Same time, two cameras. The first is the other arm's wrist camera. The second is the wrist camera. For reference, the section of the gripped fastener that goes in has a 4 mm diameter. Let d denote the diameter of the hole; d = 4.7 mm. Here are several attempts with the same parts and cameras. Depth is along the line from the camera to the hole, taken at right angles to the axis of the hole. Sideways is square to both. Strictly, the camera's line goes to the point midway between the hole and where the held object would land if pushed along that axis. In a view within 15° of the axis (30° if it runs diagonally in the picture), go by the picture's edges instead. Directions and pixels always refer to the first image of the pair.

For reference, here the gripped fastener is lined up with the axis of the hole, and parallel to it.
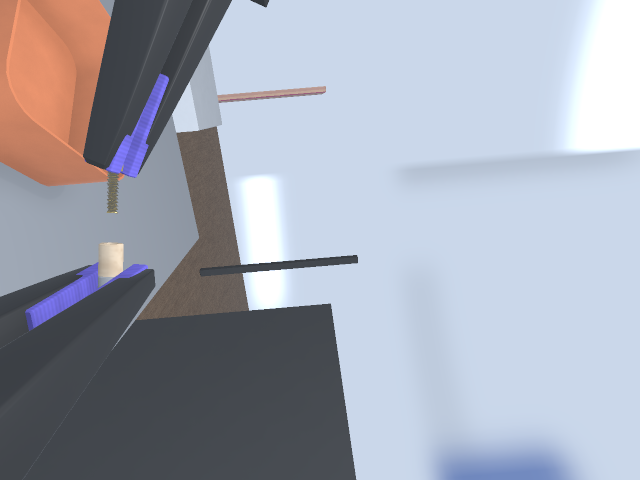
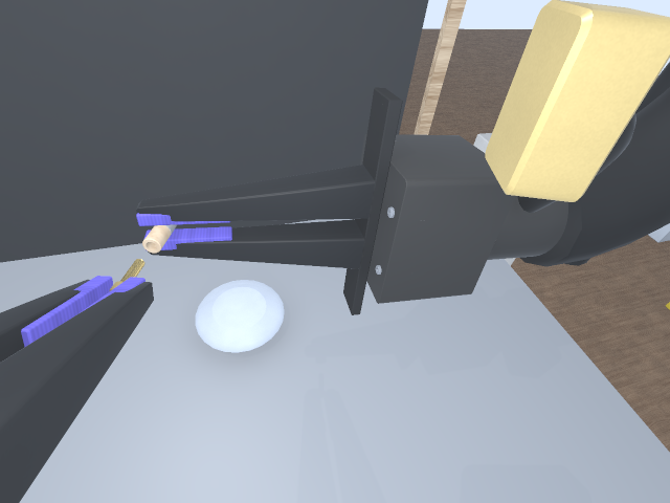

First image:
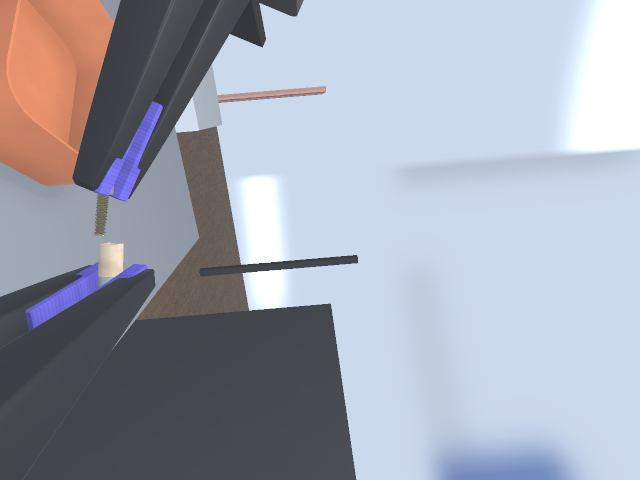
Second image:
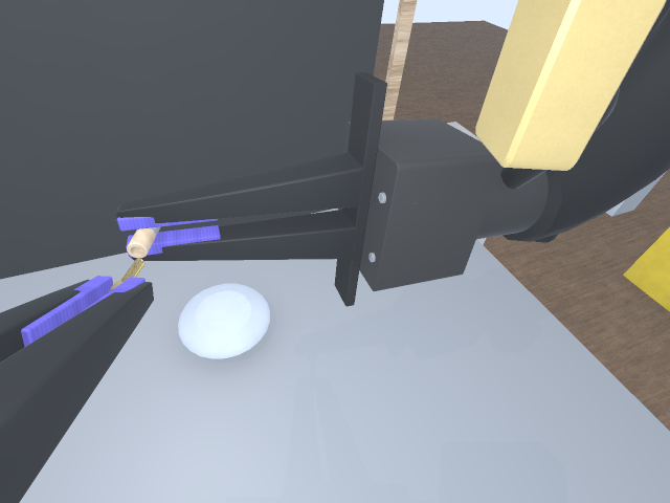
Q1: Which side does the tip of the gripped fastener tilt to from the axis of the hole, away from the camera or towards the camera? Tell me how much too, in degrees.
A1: towards, 5.5°
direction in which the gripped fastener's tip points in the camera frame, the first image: [-0.06, 1.00, -0.04]

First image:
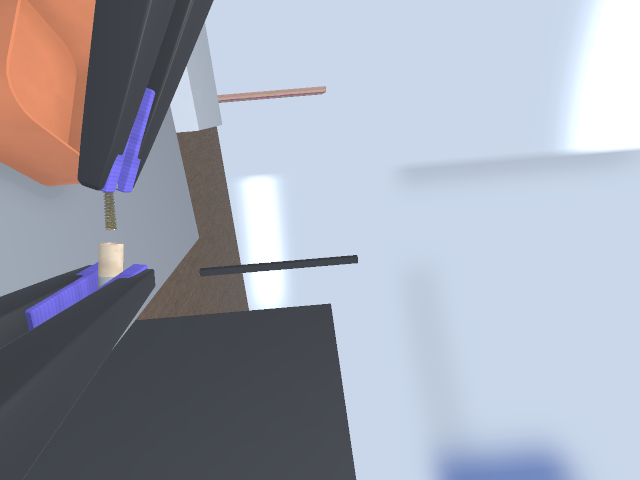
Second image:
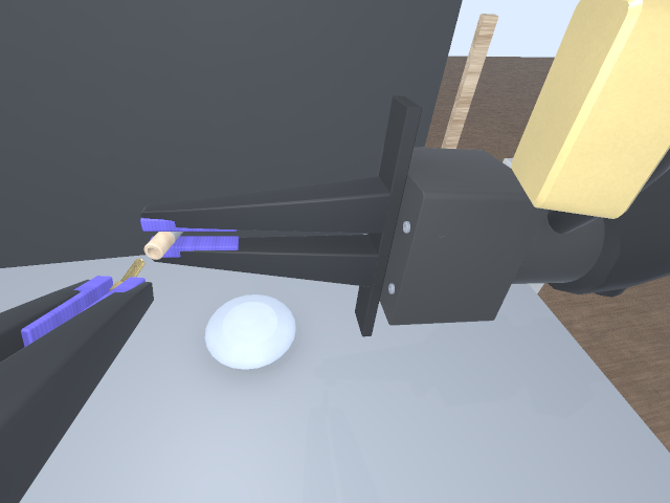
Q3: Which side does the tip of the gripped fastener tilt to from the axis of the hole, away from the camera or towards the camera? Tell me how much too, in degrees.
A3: away, 2.3°
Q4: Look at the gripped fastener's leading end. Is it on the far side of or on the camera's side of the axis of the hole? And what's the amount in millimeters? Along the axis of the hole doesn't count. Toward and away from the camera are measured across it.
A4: far side, 4.0 mm
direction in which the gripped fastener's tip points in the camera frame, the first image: [-0.02, 0.99, 0.14]

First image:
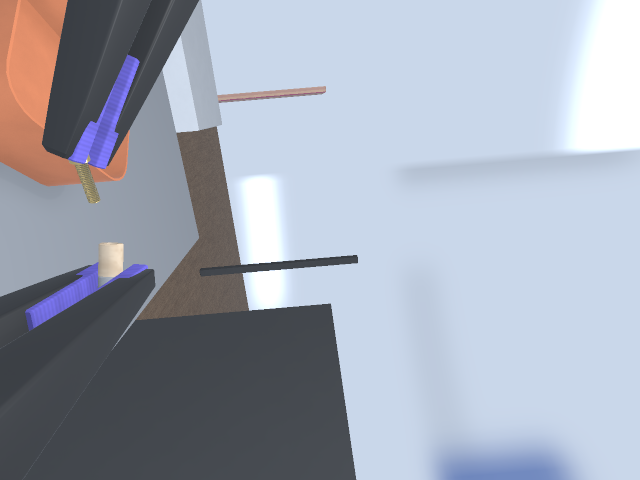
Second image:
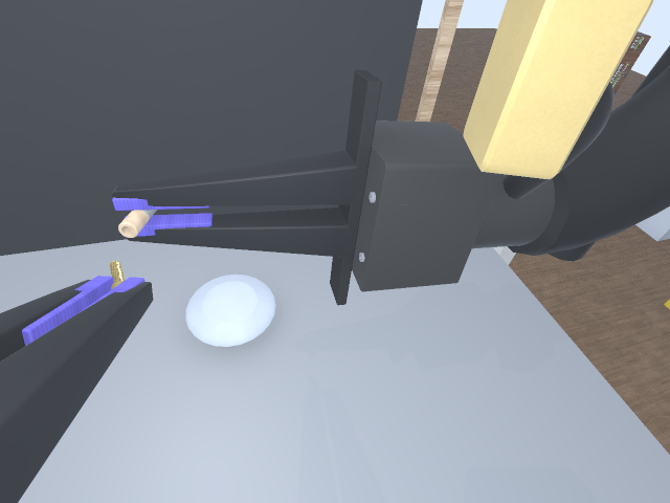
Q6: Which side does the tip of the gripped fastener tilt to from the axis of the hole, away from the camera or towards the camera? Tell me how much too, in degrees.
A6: away, 28.5°
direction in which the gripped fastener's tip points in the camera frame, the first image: [-0.06, 0.80, 0.59]
